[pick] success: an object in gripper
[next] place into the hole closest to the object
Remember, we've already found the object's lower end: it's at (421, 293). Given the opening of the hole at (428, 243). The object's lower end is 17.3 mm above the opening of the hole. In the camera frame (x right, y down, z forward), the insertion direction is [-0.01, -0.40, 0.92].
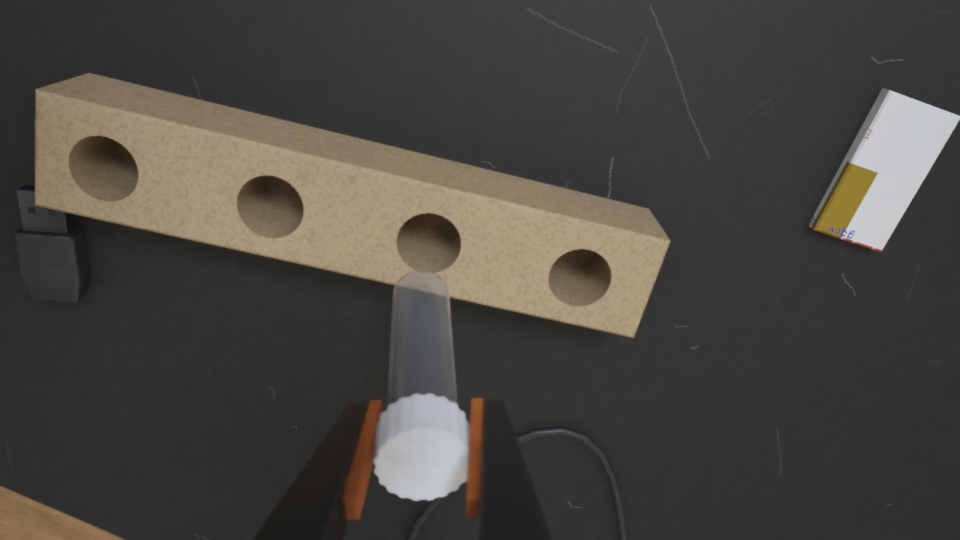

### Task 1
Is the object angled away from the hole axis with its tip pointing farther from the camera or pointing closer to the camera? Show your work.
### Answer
Tip at (421, 293)
50 mm back along its center line: (423, 443)
If it were straight, that would be at (400, 421)
The difference has a component of 19.9 px farther from the camera
At about 4.89 px/mm, that's 19.9 / 4.89 = 4.1 mm
Its rear end leans asin(4.1 / 50) = 5° that way, so its tip points closer to the camera
So: closer
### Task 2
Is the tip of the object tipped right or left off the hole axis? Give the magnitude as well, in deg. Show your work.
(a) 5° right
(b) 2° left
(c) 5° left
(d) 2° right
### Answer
Tip at (421, 293)
50 mm back along its center line: (423, 443)
If it were straight, that would be at (400, 421)
The difference has a component of 26.4 px right
At about 5.93 px/mm, that's 26.4 / 5.93 = 4.5 mm
Its rear end leans asin(4.5 / 50) = 5° that way, so its tip points left
So: c
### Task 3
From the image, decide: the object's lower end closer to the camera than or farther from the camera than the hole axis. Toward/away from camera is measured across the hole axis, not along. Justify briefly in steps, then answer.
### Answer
Tip at (421, 293), hole at (428, 243)
Gap along the axis ≈ 17.3 mm
Pushed straight in, it lands at (425, 263)
Its miss has a component of 20.2 px farther from the camera
Scale that way ≈ 3.67 px/mm
Offset = 20.2 / 3.67 = 5.5 mm
So: farther
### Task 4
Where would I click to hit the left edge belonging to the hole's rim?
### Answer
(396, 238)
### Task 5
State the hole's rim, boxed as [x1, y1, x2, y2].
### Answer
[396, 213, 460, 273]
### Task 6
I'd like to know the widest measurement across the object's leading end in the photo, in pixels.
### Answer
50 px
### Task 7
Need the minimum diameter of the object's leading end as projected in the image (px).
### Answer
43 px
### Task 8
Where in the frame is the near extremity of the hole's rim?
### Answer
(433, 213)
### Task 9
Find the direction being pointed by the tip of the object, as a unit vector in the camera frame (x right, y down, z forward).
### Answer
[-0.09, -0.48, 0.87]
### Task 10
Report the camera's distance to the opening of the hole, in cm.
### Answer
18.1 cm
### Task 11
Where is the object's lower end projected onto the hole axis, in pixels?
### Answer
(424, 271)
